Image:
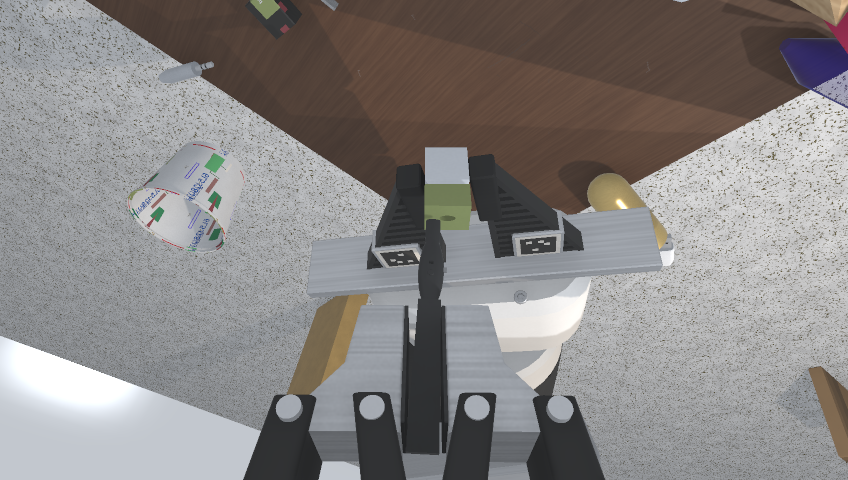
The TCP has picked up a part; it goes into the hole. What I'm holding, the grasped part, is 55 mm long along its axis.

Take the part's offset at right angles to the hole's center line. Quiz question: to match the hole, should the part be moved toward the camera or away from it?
Away from it
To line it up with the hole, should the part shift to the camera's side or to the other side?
the other side
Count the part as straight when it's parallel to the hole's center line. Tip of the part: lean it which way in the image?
Left
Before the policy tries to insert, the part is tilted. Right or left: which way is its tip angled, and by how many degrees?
Right, 3.1 degrees
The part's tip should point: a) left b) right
a
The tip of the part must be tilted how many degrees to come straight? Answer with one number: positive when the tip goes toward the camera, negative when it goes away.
-9.8°
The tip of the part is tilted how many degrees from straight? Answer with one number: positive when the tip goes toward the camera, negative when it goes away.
+9.8°
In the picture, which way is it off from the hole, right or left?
left
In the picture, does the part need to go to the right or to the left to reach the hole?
It needs to go to the right.
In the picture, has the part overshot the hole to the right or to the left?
It has overshot to the left.
